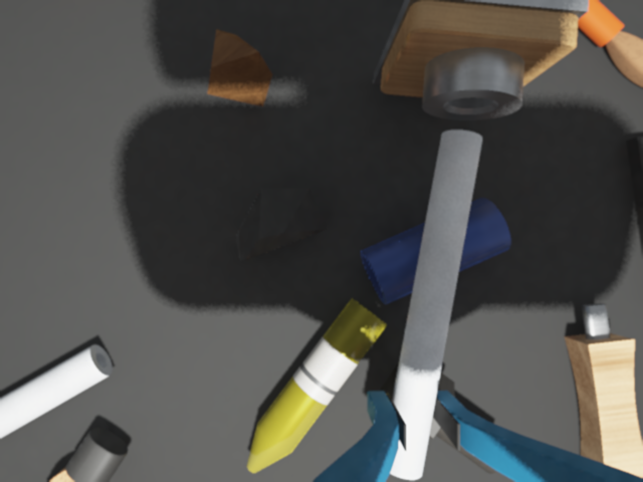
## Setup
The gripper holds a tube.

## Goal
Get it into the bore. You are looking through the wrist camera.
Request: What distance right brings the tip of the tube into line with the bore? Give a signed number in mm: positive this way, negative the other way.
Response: 2

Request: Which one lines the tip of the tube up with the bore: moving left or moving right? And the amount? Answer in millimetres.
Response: 2 mm right

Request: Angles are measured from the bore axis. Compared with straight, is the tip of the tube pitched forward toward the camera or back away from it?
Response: The tip is pitched back away from the camera.

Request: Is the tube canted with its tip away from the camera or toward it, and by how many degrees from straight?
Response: Tip away from the camera, 3.5°

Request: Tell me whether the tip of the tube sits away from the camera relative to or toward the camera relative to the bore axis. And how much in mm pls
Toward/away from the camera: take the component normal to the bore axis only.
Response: 9 mm away

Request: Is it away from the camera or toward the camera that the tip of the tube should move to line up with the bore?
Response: Toward

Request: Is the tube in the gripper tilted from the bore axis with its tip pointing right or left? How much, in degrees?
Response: 5.9 degrees right

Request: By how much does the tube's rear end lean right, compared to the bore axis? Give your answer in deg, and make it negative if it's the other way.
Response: -5.9

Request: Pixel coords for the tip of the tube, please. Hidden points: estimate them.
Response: (461, 136)

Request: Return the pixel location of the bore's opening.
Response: (470, 106)

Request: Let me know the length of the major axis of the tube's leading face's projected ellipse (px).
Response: 41

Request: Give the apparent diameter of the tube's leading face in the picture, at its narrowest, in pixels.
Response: 13

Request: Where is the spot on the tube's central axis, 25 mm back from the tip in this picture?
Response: (447, 214)

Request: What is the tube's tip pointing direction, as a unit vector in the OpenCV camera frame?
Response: [0.20, -0.98, 0.06]

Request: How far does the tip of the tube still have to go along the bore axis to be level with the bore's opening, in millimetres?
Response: 6 mm

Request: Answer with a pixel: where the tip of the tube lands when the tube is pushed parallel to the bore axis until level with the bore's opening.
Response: (463, 116)

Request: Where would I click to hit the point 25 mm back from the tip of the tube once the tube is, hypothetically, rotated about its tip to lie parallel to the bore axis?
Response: (456, 215)

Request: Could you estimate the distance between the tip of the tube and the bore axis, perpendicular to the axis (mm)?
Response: 10
